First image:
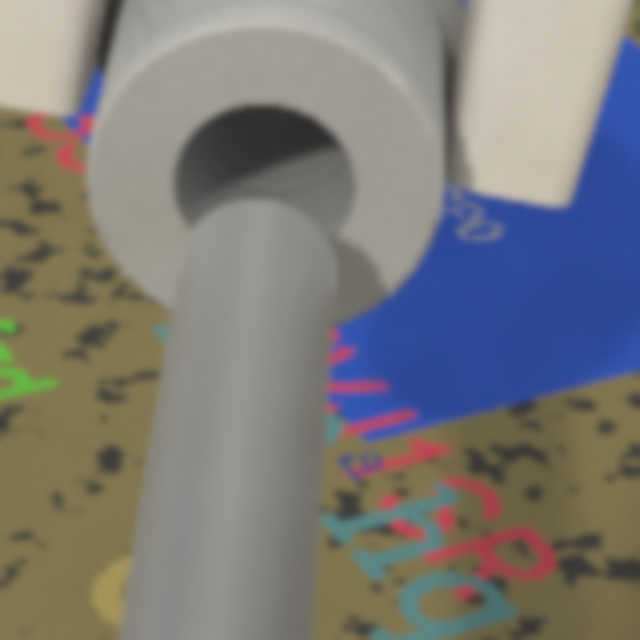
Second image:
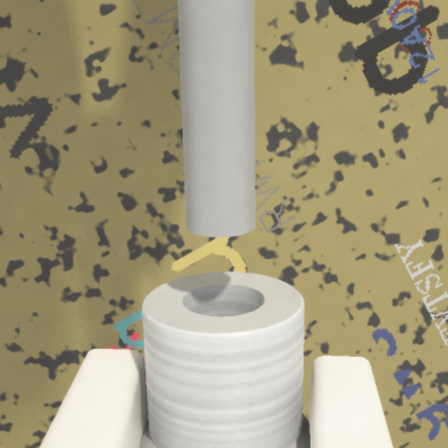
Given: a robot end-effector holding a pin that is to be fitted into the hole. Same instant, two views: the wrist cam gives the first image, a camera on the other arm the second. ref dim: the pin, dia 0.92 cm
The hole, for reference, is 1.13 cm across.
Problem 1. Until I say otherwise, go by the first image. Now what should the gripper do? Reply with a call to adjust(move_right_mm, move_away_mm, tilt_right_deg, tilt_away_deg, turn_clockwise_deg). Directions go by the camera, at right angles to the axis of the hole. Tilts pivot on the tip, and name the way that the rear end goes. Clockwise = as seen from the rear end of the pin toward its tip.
adjust(-0.2, 0.0, 0, 0, 0)
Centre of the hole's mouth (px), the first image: [264, 186]
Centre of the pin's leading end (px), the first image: [257, 268]
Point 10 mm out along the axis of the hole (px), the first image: [255, 263]
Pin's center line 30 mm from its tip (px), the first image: [225, 558]
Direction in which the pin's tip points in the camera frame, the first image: [0.01, -0.50, 0.87]
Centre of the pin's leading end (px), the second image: [221, 226]
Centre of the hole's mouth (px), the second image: [223, 299]
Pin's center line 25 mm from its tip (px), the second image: [216, 31]
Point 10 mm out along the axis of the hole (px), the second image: [222, 230]
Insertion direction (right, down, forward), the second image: [-0.01, 0.94, 0.35]
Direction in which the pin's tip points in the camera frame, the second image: [-0.01, 0.94, 0.35]
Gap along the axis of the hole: 10.6 mm
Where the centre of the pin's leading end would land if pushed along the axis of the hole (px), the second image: [222, 299]
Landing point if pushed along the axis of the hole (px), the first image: [267, 186]
